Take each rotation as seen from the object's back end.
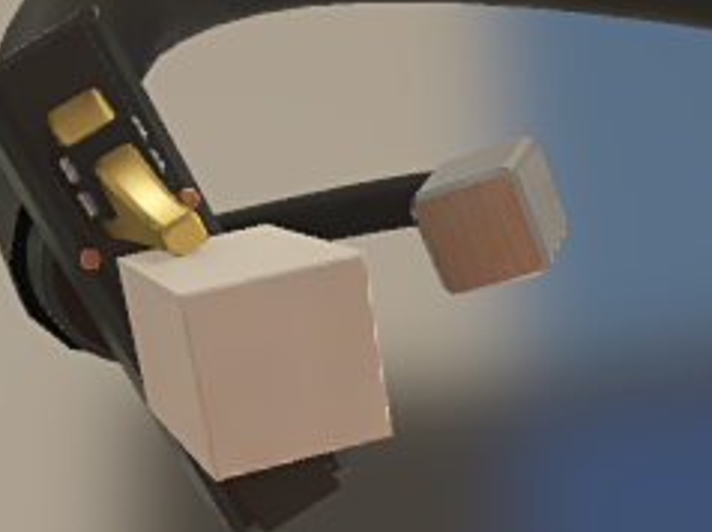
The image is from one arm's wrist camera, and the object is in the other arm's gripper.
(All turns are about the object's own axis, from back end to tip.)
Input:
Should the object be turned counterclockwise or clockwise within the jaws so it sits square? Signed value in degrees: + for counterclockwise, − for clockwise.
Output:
-19
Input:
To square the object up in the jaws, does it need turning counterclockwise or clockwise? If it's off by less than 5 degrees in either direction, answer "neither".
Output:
Clockwise
